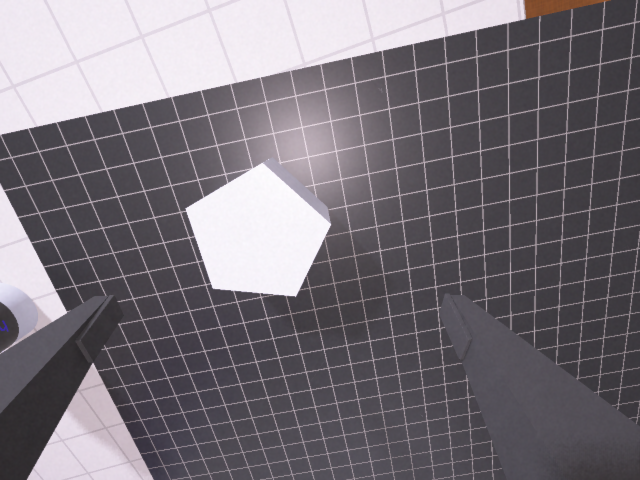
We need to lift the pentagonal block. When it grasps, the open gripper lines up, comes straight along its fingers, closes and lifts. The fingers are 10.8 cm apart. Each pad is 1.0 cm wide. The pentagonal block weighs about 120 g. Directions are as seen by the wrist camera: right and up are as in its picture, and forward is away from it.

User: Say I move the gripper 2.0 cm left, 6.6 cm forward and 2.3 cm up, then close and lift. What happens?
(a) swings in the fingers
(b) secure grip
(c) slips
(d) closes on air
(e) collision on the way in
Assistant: b

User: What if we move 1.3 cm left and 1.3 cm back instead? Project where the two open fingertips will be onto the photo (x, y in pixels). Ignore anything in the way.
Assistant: [49, 313] and [416, 311]

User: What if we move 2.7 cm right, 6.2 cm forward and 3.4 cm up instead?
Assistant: [245, 216] and [448, 216]
